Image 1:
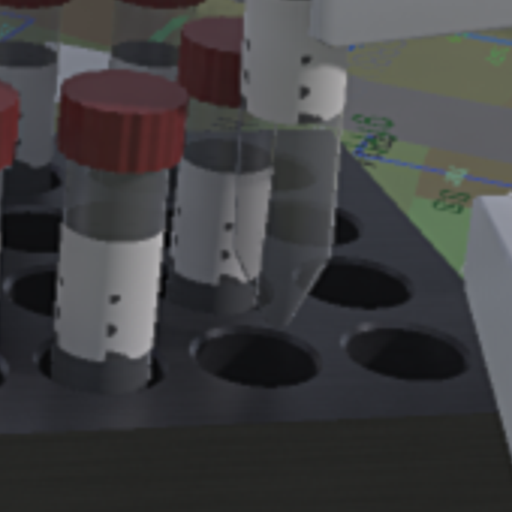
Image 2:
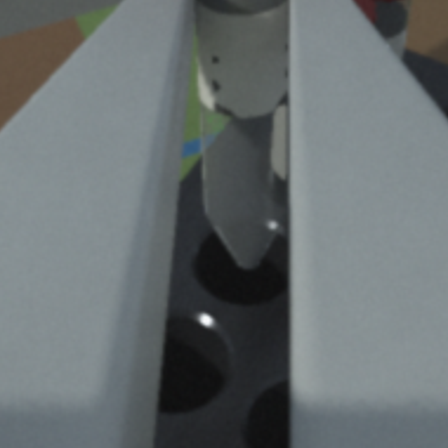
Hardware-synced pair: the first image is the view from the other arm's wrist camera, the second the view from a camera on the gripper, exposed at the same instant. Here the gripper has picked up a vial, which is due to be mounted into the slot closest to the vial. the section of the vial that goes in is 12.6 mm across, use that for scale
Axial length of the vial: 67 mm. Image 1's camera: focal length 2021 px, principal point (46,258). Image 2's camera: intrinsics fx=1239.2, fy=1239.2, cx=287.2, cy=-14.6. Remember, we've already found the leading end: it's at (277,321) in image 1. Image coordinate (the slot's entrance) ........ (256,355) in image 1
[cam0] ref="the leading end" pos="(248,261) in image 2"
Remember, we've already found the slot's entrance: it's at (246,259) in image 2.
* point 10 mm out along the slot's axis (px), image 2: (248,218)
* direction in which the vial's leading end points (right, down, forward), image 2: [0.00, 0.85, 0.53]
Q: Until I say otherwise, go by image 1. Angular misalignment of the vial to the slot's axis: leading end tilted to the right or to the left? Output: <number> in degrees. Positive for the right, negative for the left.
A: +3
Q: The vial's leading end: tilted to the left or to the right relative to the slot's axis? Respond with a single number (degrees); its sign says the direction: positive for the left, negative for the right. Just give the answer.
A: -3
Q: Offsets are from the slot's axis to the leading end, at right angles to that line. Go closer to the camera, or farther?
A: Closer.
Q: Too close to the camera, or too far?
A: Too far.
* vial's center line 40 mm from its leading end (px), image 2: (243,46)
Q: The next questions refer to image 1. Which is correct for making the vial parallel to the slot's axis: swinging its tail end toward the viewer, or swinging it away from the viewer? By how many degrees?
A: away, 8°
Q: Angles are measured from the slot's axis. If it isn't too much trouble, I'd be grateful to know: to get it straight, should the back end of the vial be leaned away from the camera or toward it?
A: Away
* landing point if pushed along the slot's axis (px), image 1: (273,348)
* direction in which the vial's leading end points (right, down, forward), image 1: [0.01, 0.84, 0.54]
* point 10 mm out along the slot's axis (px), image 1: (264,287)
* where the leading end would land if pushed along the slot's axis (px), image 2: (247,277)
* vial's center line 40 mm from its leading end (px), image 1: (295,47)
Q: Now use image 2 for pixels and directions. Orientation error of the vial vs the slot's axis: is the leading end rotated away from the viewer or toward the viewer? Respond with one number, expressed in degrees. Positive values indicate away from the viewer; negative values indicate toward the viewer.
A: -8
